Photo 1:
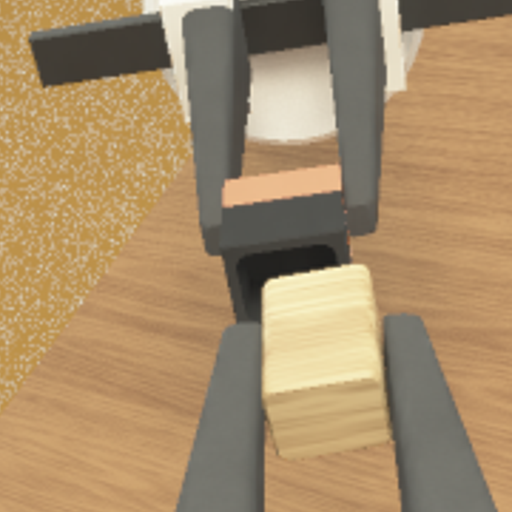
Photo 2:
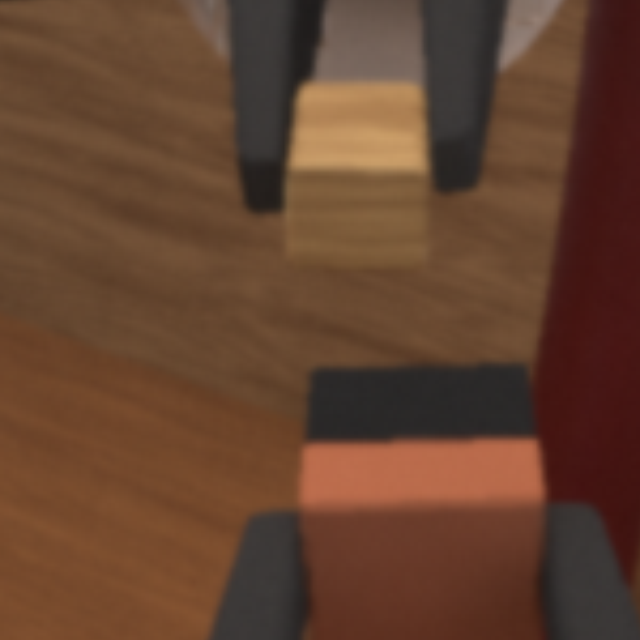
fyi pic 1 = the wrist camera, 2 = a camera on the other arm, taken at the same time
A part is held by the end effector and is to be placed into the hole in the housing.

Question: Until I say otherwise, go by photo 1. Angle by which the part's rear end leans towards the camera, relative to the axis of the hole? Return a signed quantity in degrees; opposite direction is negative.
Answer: -1
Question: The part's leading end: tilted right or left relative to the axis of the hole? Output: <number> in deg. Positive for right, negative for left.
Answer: 0
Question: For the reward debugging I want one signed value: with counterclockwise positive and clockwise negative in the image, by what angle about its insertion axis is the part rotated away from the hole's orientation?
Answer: 3°
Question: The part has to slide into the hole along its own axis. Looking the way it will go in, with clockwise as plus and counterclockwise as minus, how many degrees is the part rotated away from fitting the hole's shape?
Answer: -3°
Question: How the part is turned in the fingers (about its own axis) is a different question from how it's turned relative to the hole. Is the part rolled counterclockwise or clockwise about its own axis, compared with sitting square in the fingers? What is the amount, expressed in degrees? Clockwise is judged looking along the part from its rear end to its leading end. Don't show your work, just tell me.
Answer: 8° counterclockwise
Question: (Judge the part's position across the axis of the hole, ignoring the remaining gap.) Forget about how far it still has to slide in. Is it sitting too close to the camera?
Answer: Yes
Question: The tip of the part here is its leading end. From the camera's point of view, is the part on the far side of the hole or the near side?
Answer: The near side
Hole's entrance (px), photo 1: (290, 284)
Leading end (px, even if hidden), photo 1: (321, 305)
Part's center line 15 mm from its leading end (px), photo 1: (325, 365)
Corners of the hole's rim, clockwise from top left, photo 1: (233, 256), (334, 242), (344, 311), (247, 324)
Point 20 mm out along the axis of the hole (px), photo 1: (291, 350)
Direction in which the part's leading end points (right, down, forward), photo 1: [-0.01, -0.62, 0.78]
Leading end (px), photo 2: (357, 220)
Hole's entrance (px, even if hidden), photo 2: (420, 442)
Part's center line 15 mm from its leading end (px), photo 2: (360, 168)
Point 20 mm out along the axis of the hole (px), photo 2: (418, 349)
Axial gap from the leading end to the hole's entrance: 27.3 mm
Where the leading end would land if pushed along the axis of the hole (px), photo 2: (353, 336)
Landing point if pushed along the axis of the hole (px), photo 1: (316, 216)
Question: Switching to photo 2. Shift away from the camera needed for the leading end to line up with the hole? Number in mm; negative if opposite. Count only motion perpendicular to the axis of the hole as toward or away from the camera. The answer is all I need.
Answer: 11.7
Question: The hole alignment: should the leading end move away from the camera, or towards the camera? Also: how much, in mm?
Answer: 11.7 mm away
